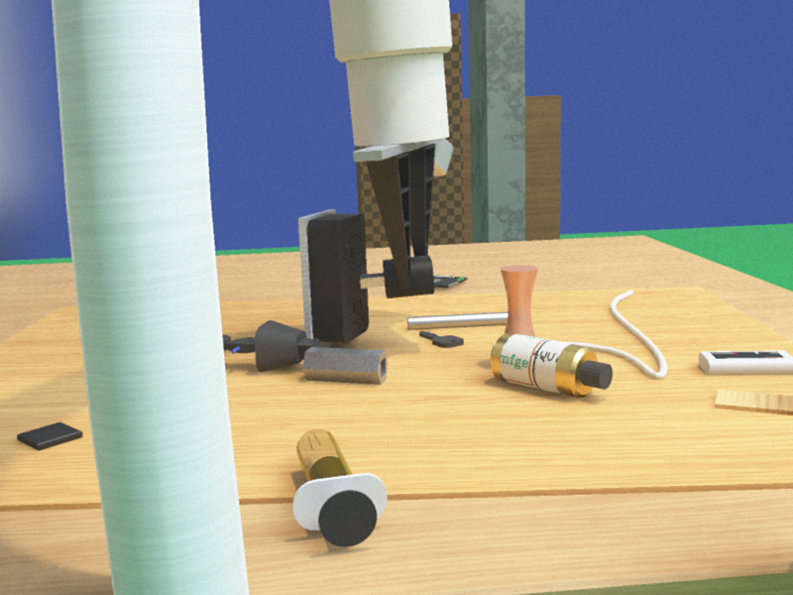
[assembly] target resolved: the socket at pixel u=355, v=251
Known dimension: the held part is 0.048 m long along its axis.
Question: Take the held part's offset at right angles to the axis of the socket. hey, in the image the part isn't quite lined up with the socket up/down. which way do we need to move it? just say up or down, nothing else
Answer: up

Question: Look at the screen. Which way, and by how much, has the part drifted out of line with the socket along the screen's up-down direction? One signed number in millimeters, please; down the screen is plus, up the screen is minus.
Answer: +19.5 mm

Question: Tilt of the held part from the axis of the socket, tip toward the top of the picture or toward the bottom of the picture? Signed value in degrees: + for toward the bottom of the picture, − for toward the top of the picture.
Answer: 7.3

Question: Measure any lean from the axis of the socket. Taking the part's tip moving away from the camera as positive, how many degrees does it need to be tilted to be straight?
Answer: 22.1°

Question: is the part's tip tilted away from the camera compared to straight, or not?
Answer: no

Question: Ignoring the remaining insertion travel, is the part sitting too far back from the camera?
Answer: No.

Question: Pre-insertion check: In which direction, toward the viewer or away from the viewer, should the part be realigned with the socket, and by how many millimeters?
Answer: Away from the viewer, 8.3 mm
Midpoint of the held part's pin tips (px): (359, 281)
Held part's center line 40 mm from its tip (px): (420, 275)
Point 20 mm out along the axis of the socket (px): (383, 252)
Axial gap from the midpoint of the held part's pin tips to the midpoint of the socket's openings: 7.3 mm
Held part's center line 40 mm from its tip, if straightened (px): (417, 283)
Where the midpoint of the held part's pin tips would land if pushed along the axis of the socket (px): (349, 281)
